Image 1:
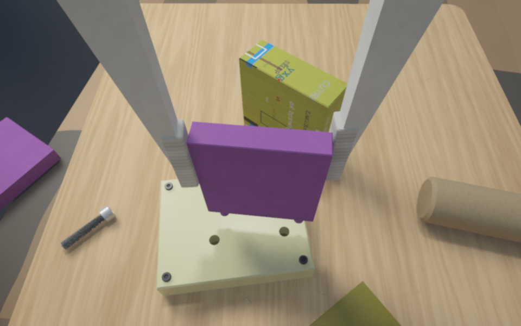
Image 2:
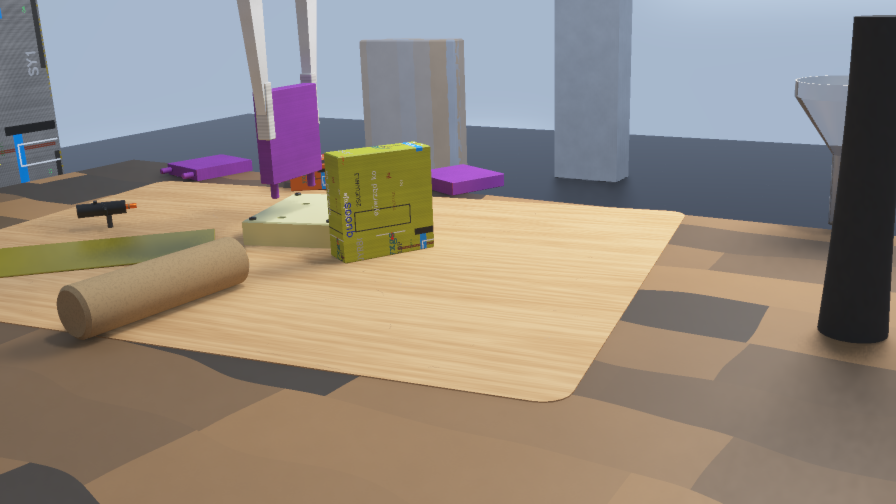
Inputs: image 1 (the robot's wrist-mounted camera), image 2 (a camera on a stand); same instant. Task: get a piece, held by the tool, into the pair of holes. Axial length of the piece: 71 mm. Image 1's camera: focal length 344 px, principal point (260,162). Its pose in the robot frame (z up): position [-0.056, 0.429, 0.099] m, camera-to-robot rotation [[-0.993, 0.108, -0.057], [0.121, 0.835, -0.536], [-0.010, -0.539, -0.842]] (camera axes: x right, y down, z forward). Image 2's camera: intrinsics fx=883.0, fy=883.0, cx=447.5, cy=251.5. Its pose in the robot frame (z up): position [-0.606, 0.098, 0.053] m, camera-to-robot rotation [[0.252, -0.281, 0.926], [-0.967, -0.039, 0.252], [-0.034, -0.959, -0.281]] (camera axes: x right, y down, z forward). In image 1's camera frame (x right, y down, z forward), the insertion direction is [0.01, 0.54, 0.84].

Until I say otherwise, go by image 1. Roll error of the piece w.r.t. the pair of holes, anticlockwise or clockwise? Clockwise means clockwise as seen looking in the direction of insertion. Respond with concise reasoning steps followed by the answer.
Across its bottom, its midline runs from (220,211) to (303,219)
Matched to the pair of holes, that would run from (219,220) to (302,211)
So it's rolled about 13° clockwise
=> clockwise
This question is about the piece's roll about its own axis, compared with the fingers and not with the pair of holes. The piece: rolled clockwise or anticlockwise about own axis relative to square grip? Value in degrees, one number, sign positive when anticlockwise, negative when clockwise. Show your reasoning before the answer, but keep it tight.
Across its bottom, its midline runs from (220,211) to (303,219)
Square in the fingers, that would run from (219,218) to (303,213)
So it's rolled about 9° clockwise
=> -9
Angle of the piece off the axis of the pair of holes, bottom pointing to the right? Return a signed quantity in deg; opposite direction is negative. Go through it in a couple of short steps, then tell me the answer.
Bottom at (261,215)
50 mm back along its center line: (260,167)
If it were straight, that would be at (260,167)
The difference has a component of 0.0 px to the right
At about 2.38 px/mm, that's 0.0 / 2.38 = 0.0 mm
Its upper end leans asin(0.0 / 50) = 0° that way
=> 0
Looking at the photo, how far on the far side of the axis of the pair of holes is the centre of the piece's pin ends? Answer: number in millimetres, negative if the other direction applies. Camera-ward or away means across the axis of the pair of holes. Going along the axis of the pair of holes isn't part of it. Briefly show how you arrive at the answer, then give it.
Image 1: bottom at (261,215), pair of holes at (249,235)
Image 2: bottom at (294,191), pair of holes at (294,210)
Let g be the gap along the axis, d the offset away from image 1's camera, and s the offset to the right in image 1
s ≈ 7.3 mm
In image 1 it looks 9.7 mm out along the axis: 0.36 g + 0.93 d - 0.05 s = 9.7
In image 2 it looks 12.5 mm out along the axis: 0.97 g - 0.11 d - 0.2 s = 12.5
Solving: g = 15.0 mm, d = 5.0 mm
=> 5.0
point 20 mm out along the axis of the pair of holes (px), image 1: (248,221)
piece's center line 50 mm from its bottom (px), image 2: (287,118)
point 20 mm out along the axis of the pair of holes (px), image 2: (291,182)
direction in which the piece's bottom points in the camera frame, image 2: [0.03, 0.96, 0.28]
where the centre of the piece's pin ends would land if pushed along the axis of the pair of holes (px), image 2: (295,213)
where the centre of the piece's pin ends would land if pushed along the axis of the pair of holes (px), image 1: (261,226)
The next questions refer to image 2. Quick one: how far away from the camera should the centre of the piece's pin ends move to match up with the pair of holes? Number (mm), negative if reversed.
8.8
